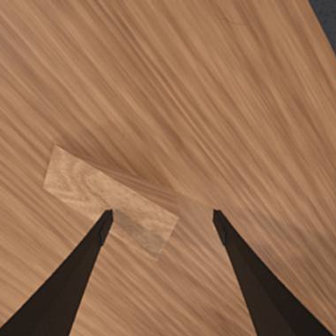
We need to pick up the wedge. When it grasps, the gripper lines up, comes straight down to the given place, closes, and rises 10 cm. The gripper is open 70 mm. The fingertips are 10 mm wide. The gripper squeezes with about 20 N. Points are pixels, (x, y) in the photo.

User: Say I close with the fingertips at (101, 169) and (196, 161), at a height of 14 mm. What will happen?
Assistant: A finger hits the wedge on the way in.
